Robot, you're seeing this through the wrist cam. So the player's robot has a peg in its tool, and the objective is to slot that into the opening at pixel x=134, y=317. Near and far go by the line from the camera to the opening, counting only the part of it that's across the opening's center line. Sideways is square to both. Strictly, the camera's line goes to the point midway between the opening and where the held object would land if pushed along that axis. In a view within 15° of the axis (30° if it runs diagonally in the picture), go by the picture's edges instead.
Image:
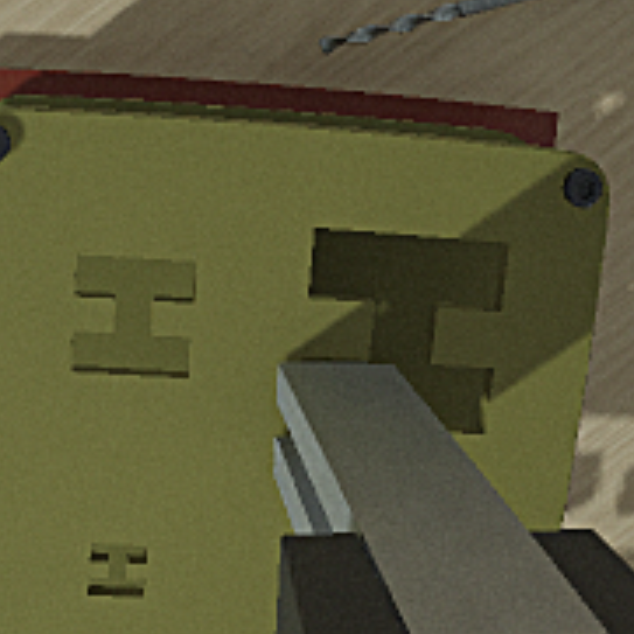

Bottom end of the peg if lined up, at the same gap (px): [134, 318]

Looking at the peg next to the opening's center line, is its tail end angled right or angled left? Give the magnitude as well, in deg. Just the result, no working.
0 deg
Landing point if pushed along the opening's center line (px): [332, 417]

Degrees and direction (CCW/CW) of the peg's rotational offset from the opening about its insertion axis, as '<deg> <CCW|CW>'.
3 CCW

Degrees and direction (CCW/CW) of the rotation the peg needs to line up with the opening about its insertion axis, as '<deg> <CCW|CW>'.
3 CW
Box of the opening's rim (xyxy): [71, 255, 197, 378]
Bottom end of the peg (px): [333, 419]
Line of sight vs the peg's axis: 19 deg
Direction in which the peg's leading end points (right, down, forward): [0.00, -0.29, 0.96]

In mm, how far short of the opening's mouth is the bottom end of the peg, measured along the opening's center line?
Hard to tell when looking along the axis: probably 0 to 15 mm. A side view would settle it.
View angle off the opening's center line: 12 deg

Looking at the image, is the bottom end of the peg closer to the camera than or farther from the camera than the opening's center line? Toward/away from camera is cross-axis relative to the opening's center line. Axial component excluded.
Farther
